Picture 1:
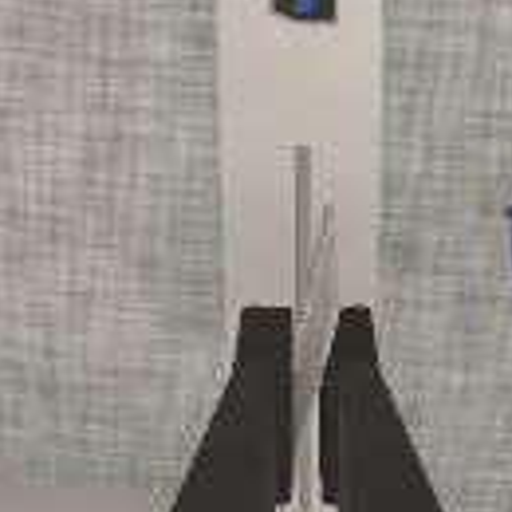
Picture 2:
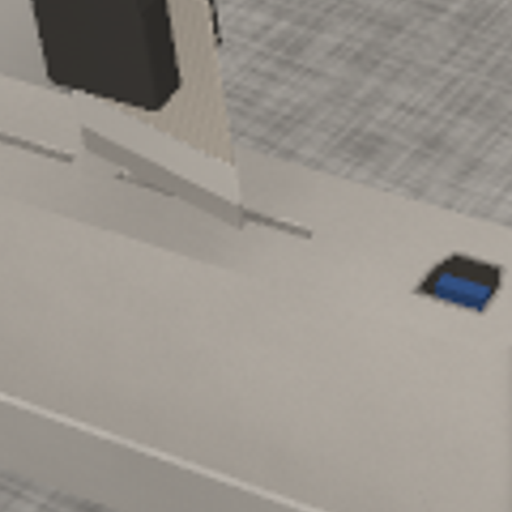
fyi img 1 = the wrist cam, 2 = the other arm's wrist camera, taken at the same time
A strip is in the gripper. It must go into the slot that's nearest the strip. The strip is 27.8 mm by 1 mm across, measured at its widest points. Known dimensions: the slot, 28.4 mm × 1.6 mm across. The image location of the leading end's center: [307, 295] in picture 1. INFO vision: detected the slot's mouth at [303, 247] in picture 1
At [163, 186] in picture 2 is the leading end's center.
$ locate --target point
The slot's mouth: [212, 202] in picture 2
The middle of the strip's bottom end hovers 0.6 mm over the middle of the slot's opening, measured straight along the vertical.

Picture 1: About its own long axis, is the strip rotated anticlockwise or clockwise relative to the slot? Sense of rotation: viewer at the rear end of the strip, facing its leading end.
clockwise

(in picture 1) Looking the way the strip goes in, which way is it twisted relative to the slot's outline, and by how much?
Clockwise, 12°

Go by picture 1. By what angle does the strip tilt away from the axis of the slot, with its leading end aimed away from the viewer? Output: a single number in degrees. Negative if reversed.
-1

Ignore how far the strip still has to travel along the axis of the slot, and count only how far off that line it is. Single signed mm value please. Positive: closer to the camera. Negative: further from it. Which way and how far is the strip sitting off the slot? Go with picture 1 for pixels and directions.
-7.0

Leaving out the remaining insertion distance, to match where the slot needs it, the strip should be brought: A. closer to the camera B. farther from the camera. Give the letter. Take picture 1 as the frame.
A

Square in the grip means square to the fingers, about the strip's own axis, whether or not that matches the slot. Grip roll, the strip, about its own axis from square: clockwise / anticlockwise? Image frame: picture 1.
clockwise

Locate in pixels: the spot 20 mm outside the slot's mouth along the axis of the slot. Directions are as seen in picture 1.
[301, 304]

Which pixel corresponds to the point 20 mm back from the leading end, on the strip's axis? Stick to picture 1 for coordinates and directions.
[307, 362]

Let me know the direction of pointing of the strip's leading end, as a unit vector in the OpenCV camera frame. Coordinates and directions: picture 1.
[0.00, -0.20, 0.98]

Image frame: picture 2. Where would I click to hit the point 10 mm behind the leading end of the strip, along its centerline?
[151, 123]

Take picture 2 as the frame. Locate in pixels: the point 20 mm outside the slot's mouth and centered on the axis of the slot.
[195, 73]

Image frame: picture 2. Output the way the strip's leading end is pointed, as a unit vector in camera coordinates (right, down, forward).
[0.07, 0.70, 0.72]

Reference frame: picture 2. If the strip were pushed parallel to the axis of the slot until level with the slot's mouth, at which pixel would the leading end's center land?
[163, 190]

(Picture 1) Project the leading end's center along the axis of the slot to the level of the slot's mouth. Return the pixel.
[307, 293]

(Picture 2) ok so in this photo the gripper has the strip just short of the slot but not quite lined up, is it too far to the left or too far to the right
too far to the left

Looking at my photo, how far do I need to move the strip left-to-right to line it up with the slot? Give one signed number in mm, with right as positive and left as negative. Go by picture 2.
+5.9 mm
